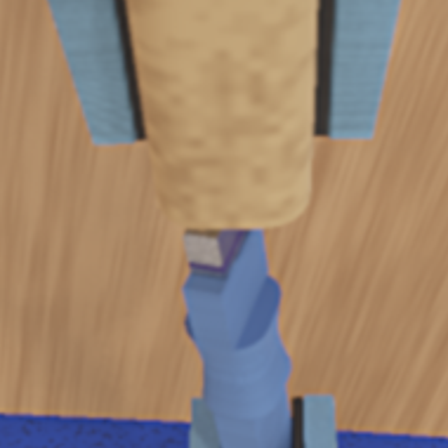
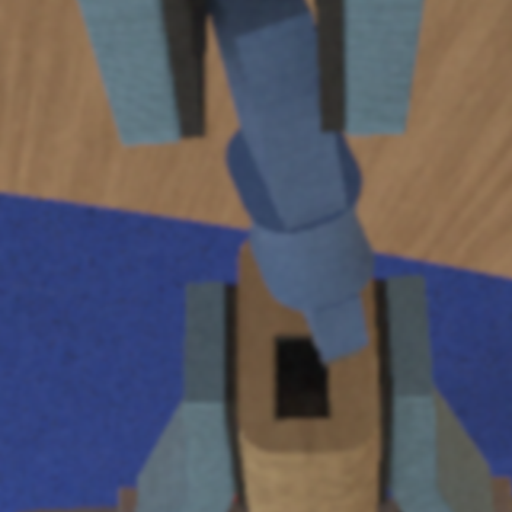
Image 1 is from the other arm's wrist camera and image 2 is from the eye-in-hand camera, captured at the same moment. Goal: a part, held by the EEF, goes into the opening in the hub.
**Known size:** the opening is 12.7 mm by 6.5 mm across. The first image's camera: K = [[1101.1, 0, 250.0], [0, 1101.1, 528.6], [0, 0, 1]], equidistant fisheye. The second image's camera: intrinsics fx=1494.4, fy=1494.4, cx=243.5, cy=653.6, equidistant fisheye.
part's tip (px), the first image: (214,209)
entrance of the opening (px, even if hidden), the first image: (240,153)
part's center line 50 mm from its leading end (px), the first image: (255,420)
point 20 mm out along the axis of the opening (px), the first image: (244,246)
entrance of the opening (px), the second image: (301,376)
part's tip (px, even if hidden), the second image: (329,326)
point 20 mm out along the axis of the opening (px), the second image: (296,289)
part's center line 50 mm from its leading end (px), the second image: (278,104)
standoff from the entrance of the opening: 11.5 mm
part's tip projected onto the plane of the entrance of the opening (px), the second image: (330,374)
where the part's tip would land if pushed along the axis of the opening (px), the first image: (209,153)
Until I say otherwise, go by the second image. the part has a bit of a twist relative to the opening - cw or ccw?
ccw
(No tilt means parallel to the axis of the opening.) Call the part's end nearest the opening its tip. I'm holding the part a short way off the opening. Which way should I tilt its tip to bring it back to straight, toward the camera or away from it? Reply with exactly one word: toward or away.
toward
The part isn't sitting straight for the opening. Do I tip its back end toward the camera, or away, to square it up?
Away
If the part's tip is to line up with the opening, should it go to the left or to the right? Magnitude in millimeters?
left, 3.9 mm
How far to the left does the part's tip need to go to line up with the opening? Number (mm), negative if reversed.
+3.9
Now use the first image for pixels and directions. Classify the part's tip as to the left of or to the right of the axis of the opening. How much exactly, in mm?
left, 3.9 mm
